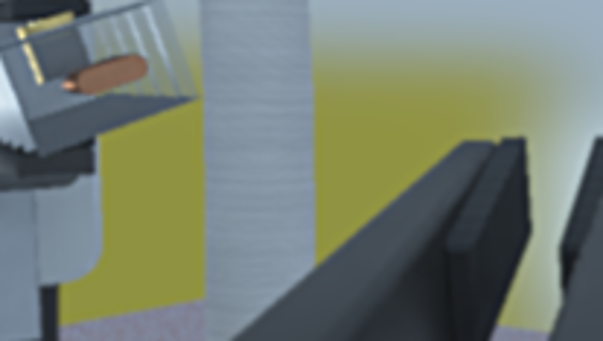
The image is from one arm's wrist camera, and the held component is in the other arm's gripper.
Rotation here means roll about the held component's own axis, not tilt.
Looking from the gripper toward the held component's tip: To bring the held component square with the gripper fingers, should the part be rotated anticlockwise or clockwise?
anticlockwise
